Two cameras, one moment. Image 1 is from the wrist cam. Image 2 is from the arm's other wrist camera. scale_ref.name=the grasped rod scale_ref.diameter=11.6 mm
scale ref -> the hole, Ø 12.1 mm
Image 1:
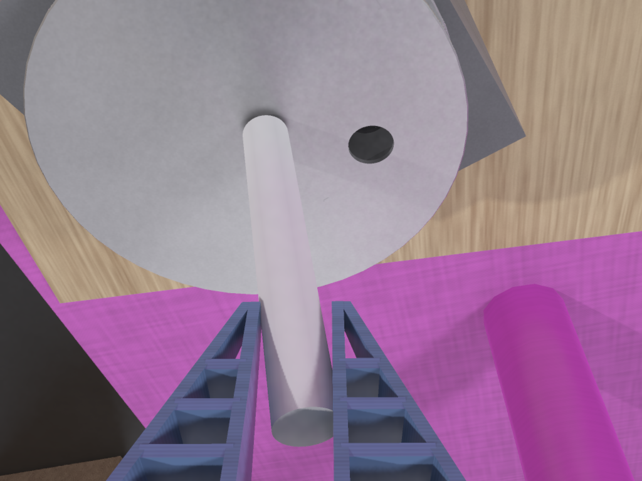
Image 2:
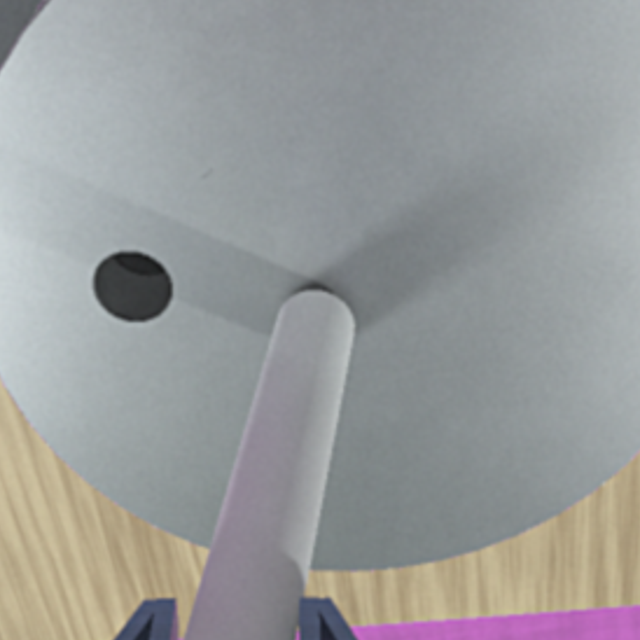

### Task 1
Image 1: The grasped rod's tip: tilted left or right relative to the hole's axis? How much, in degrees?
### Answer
6.2 deg left

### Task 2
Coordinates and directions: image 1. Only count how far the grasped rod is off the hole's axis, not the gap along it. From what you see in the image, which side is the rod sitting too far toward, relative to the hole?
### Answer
The left

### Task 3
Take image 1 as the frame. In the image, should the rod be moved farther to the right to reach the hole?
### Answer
Yes

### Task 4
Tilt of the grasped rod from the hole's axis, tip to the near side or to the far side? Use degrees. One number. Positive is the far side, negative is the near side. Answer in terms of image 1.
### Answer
-0.4

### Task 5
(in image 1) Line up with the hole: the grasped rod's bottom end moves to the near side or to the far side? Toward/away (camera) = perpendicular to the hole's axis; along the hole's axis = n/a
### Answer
far side

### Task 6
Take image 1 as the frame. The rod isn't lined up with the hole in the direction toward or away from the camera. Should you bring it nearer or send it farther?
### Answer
Farther
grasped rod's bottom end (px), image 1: (265, 134)
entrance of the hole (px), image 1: (371, 145)
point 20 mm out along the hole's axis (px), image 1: (378, 192)
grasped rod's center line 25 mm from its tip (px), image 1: (274, 196)
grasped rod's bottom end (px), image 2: (315, 325)
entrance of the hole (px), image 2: (132, 287)
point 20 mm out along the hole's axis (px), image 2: (112, 359)
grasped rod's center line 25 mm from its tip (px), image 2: (292, 420)
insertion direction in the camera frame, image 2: [0.04, -0.63, 0.78]
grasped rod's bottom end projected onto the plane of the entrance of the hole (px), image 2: (315, 319)
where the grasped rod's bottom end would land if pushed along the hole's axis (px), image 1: (265, 131)

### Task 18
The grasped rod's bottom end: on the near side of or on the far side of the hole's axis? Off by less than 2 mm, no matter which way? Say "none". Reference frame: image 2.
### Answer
none
